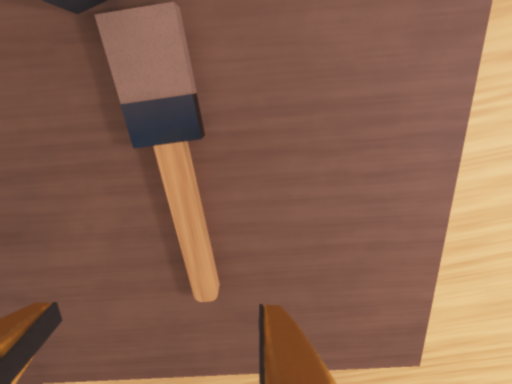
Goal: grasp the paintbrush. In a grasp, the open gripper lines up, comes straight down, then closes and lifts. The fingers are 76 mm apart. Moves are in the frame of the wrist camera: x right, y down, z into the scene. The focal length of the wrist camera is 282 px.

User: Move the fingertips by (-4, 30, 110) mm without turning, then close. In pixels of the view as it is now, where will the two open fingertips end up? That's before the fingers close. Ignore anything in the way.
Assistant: (153, 289) and (252, 290)

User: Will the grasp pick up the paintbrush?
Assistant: Yes.

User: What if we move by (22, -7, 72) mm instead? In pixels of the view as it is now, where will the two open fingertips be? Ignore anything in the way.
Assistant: (172, 252) and (291, 254)

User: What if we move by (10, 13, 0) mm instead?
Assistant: (86, 345) and (284, 346)
